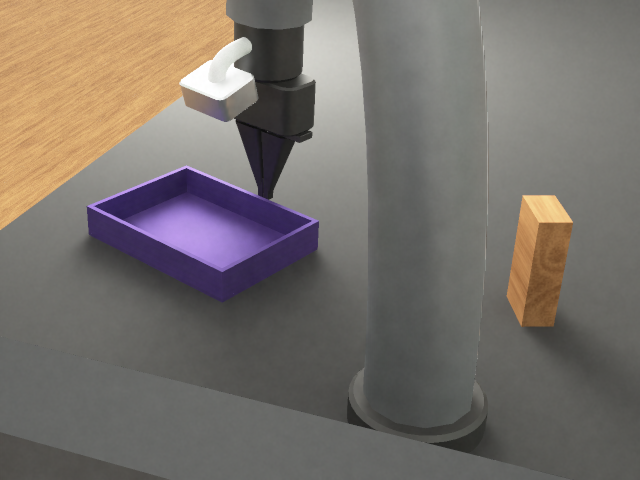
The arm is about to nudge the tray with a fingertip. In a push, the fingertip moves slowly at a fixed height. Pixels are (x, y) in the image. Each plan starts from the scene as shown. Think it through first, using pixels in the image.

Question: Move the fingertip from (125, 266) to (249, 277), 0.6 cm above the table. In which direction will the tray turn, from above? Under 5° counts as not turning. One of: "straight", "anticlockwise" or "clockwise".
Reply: Center of mass: (202, 233)
Looking along the push, its line passes 6.2 cm right of the center of mass.
Pushing on the right turns it counterclockwise.
Answer: anticlockwise

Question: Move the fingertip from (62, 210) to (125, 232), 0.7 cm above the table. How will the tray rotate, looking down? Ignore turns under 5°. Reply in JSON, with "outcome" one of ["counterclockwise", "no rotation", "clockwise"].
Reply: Center of mass: (202, 233)
Looking along the push, its line passes 3.4 cm right of the center of mass.
Pushing on the right turns it counterclockwise.
Answer: {"outcome": "counterclockwise"}
